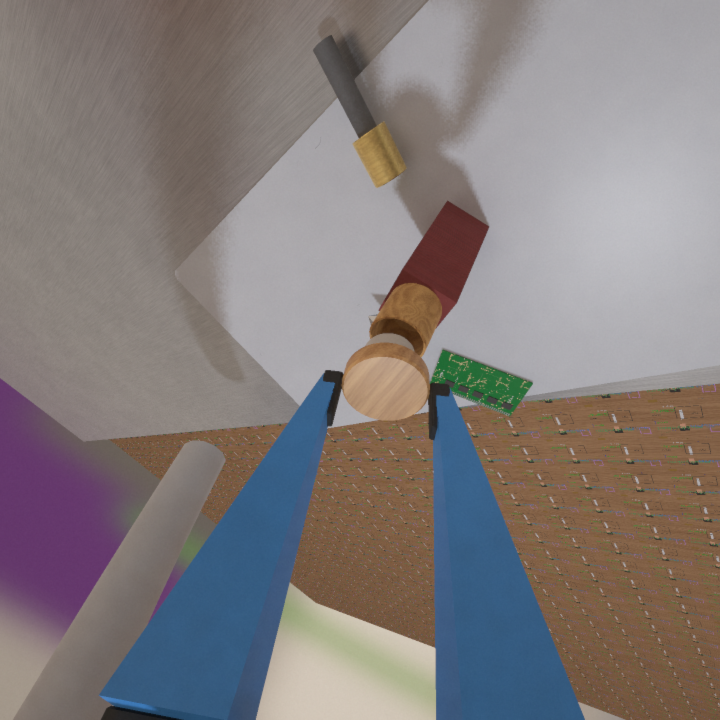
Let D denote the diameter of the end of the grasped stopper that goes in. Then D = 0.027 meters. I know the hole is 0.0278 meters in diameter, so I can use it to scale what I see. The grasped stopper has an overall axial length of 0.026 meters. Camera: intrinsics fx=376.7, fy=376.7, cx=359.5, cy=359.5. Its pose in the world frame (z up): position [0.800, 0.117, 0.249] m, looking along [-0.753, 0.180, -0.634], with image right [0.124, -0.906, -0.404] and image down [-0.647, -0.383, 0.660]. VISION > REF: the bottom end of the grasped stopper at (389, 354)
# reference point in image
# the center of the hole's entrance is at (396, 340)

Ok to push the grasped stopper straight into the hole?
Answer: No. Tilt the grasped stopper's rear end 13° left and 14° away from the camera, pivoting on its leading end. Then push it straight in.
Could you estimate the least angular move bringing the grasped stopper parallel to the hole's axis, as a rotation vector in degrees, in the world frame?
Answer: [-15, -12, 0]
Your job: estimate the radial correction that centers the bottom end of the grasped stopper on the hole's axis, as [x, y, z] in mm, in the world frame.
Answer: [-0.3, 0.1, 0.0]
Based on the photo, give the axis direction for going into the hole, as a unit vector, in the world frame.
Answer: [0.00, 0.00, -1.00]
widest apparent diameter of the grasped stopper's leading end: 51 px
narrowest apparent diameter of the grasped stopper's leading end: 41 px
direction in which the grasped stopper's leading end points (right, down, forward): [0.13, -0.59, 0.80]
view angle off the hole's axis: 45°
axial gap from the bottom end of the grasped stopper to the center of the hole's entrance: 11.1 mm
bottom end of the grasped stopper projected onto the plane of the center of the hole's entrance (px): (396, 340)
